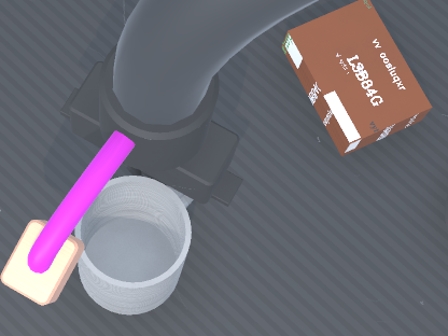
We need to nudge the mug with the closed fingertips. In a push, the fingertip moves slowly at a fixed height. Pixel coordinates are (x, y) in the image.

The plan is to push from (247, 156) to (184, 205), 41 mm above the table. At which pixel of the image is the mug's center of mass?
(137, 244)

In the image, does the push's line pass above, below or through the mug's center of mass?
Through it

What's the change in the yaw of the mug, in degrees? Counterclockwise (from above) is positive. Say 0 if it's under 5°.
0
